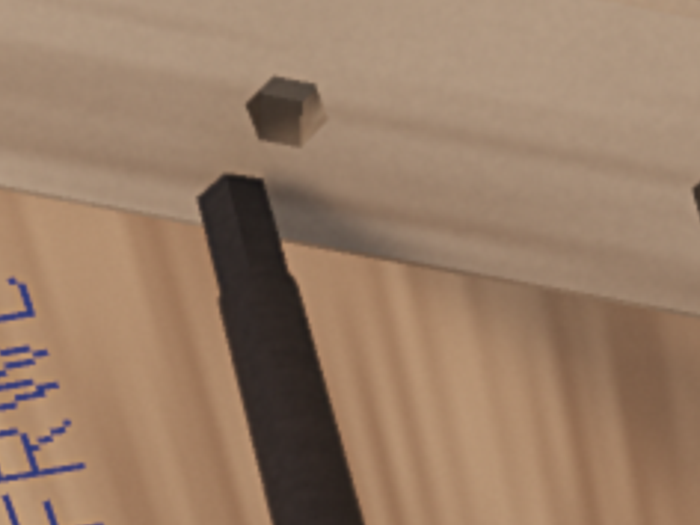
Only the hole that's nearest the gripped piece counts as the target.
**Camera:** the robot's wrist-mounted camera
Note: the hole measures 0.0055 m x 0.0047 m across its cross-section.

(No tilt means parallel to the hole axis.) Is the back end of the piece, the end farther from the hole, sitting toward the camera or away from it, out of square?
Away from it
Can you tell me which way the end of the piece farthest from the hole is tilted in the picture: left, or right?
Right
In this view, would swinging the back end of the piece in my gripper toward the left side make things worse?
No
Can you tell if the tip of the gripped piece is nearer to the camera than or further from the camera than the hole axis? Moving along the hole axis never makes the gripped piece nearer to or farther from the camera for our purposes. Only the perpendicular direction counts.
further
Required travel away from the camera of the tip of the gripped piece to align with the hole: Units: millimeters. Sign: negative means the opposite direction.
-5.3
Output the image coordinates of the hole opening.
[286, 112]
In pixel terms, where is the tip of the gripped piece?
[233, 200]
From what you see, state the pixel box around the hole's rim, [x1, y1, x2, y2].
[246, 76, 327, 146]
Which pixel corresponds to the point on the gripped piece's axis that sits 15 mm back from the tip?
[272, 350]
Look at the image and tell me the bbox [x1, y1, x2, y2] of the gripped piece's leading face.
[196, 170, 269, 229]
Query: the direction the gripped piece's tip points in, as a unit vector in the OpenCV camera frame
[-0.17, -0.70, 0.69]
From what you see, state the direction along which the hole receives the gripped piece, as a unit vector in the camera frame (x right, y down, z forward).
[0.03, -0.63, 0.78]
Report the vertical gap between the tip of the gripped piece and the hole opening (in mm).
2.4 mm
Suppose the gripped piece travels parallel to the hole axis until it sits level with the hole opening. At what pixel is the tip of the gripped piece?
[234, 181]
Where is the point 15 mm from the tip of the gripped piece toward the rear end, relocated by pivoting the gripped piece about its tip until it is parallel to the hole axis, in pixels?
[223, 329]
